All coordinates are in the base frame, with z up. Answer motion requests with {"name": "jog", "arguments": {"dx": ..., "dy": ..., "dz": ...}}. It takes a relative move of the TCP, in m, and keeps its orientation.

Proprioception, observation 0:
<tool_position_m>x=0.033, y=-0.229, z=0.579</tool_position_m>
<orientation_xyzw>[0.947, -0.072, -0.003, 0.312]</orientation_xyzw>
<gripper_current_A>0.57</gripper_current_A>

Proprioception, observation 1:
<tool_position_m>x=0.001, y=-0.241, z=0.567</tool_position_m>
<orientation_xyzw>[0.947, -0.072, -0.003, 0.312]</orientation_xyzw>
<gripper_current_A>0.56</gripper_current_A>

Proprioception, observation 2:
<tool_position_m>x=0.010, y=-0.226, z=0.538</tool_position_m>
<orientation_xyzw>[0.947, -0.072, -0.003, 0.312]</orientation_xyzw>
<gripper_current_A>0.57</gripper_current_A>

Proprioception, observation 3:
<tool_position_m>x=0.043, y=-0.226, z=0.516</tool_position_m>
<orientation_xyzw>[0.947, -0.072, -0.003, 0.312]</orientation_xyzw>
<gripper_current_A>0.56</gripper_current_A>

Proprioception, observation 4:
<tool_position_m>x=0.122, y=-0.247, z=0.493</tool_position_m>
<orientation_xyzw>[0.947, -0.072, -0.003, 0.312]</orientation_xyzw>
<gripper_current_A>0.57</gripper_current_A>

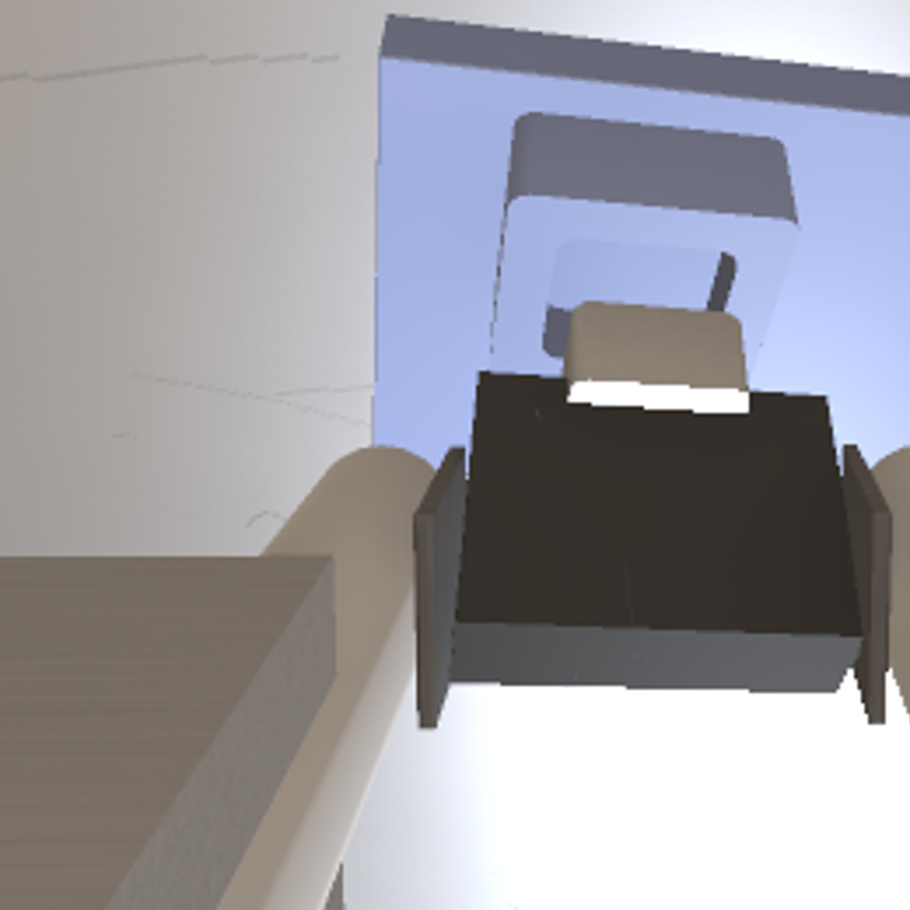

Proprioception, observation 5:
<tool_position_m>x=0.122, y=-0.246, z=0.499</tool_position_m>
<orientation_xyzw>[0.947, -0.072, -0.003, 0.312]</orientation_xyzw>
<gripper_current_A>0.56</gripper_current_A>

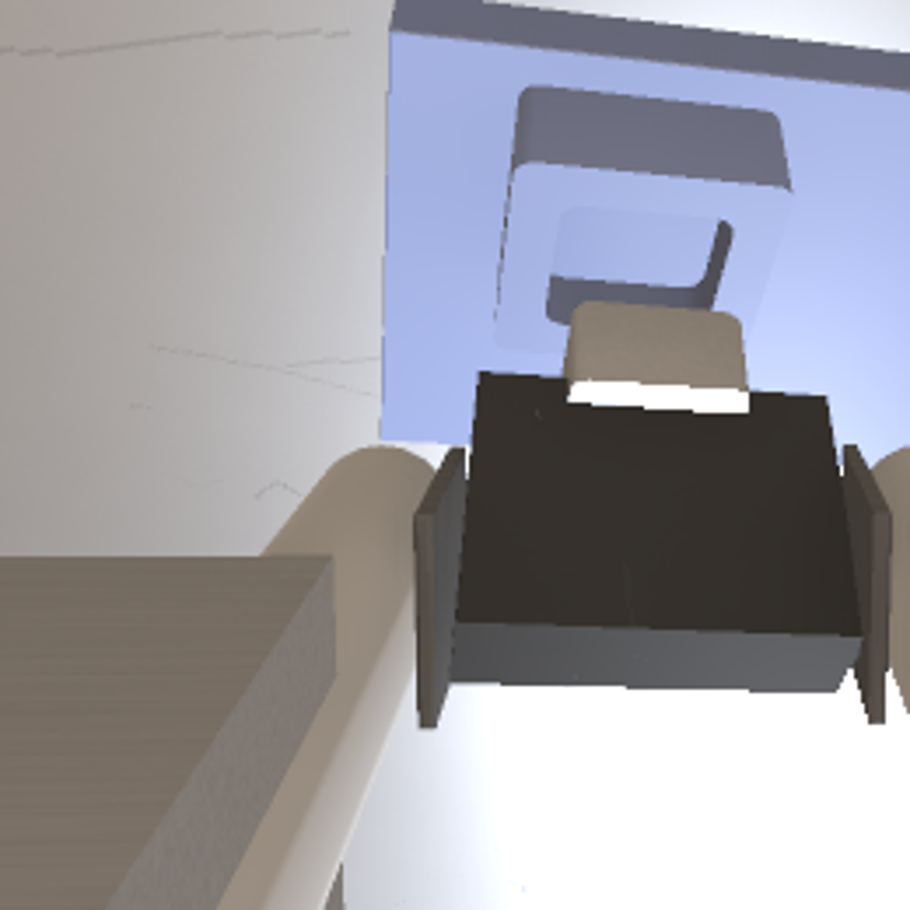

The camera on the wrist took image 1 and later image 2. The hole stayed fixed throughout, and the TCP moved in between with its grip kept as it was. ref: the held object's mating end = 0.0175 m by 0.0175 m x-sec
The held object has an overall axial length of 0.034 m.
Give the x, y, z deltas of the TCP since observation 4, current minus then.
x=0.000, y=0.001, z=0.006

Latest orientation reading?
[0.947, -0.072, -0.003, 0.312]

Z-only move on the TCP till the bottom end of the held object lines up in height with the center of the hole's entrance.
{"name": "jog", "arguments": {"dx": 0.000, "dy": 0.000, "dz": -0.012}}
